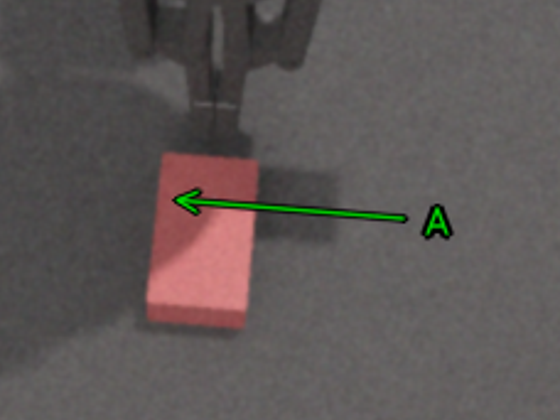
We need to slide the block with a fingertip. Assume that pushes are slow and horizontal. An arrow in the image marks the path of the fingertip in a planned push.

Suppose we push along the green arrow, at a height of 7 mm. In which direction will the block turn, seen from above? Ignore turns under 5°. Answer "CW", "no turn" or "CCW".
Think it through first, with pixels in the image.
The push goes from [404, 218] to [177, 200].
In the image, it goes mostly left.
The center of mass is at [203, 240].
The push's line passes above the center of mass.
Pushing left, above the center of mass, turns it counterclockwise.
Answer: CCW
